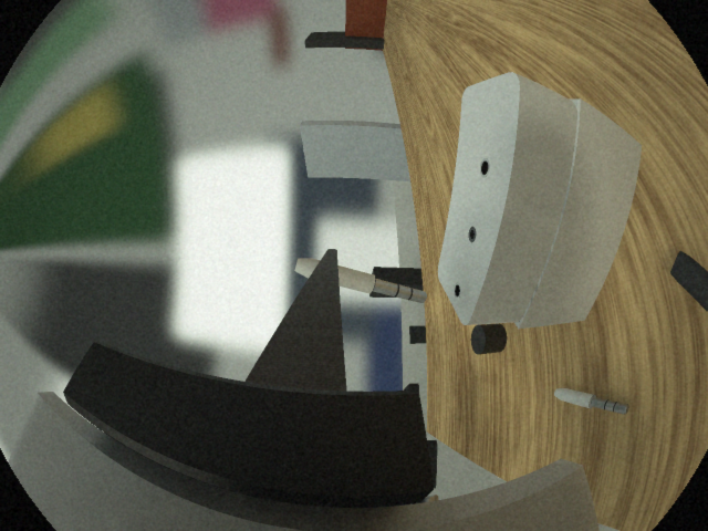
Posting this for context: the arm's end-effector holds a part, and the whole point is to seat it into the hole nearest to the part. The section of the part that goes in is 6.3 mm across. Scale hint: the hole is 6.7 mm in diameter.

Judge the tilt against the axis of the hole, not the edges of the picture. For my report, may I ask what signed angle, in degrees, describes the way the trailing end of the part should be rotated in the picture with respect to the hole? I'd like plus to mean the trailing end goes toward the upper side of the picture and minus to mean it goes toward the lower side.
-12°

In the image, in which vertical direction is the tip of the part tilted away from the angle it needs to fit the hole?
Down

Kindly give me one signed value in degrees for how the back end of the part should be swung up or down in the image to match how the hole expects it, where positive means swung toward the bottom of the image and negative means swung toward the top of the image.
+12°

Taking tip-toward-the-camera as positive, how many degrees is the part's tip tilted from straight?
-12 degrees

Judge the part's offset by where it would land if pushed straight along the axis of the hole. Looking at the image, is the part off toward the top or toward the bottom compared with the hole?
It's off toward the bottom of the image.

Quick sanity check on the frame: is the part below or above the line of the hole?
Below

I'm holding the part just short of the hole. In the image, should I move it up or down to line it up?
up
